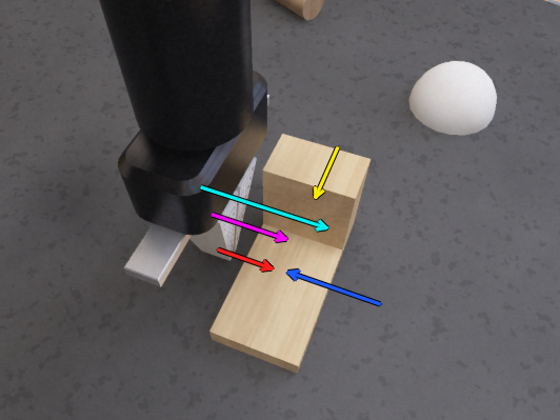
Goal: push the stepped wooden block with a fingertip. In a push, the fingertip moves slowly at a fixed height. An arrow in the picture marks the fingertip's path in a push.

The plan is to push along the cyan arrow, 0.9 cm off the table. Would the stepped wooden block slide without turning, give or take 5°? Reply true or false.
false
